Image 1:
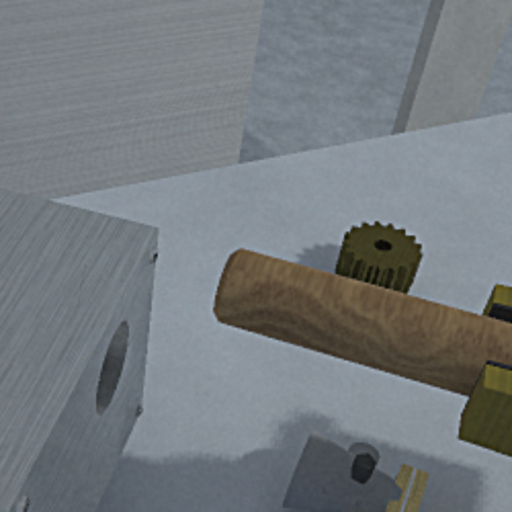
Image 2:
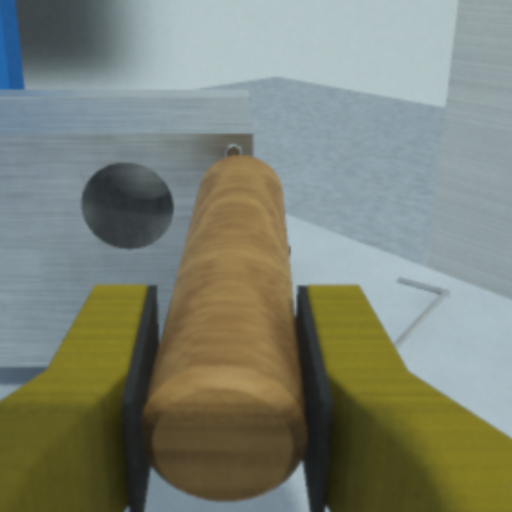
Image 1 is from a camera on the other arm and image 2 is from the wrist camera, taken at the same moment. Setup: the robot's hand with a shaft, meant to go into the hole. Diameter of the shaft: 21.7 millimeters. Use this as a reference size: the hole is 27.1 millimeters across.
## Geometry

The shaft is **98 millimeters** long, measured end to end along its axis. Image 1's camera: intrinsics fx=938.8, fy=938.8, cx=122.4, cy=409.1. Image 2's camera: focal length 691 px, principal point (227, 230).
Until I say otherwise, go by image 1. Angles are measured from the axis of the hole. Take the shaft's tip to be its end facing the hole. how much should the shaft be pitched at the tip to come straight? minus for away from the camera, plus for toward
+2°

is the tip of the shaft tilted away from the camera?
yes

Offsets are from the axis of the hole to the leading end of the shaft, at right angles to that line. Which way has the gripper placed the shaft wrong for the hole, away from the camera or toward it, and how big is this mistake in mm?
Away from the camera, 15.8 mm.

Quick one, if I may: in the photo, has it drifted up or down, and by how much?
Up, 30.7 mm

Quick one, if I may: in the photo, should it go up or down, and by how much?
Down, 30.7 mm

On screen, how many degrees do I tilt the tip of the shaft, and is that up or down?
2°, down

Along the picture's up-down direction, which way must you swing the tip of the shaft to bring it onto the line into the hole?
Downward
